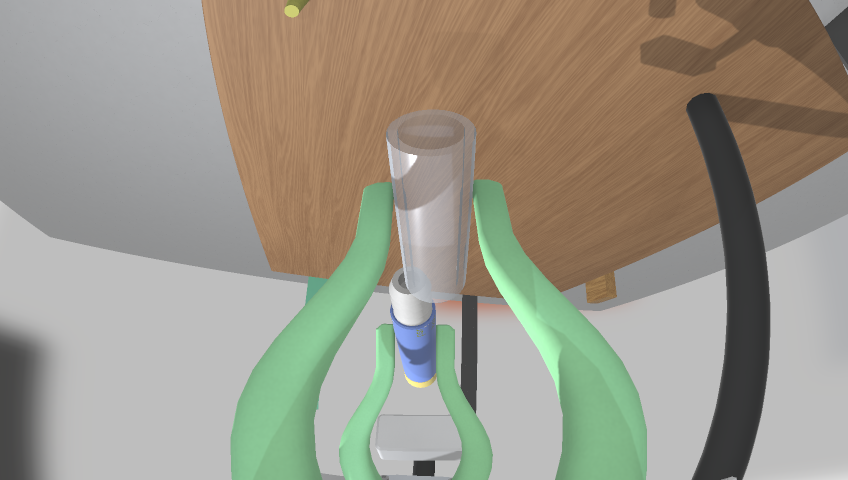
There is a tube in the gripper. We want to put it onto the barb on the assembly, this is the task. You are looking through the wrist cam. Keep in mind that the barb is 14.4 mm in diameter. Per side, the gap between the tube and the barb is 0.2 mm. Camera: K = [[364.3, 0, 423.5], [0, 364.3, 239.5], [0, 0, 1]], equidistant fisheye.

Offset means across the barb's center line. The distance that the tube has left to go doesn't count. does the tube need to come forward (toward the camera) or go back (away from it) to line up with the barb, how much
back, 1 mm

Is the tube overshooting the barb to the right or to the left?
right

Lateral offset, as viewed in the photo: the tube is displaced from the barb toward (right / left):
Right
